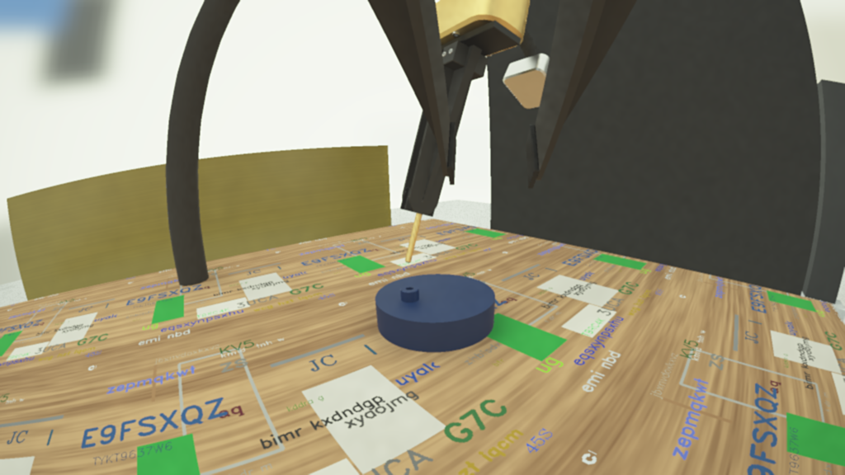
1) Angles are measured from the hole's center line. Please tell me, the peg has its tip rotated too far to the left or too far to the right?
Too far to the left.

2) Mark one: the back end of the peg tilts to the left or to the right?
right

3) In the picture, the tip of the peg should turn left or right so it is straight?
right

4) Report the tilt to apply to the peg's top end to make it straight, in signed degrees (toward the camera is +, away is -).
+9°
